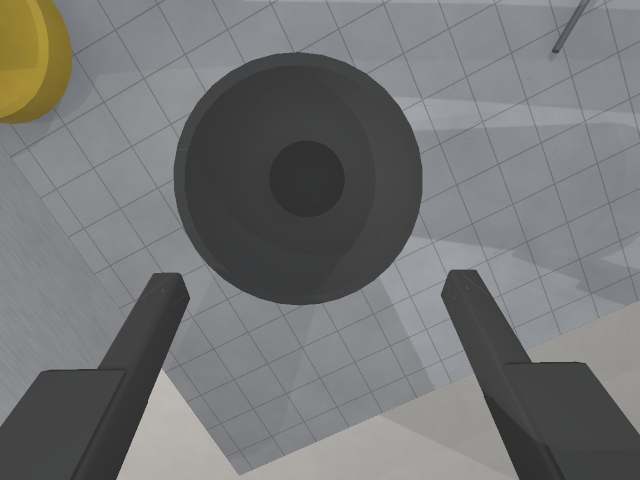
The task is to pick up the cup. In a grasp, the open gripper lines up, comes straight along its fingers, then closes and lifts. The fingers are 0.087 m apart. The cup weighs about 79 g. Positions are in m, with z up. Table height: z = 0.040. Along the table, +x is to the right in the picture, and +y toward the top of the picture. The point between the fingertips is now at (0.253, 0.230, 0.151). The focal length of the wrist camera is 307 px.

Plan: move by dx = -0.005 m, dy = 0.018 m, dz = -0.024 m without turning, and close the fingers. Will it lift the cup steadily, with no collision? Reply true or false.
true

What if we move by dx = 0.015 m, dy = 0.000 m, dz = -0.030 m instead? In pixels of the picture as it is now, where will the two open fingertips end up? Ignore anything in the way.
(251, 258) and (449, 256)

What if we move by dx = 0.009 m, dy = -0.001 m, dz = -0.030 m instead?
(235, 262) and (435, 260)

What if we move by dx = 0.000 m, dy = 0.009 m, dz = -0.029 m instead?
(213, 240) and (417, 238)

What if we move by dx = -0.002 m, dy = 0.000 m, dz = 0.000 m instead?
(179, 284) and (436, 281)
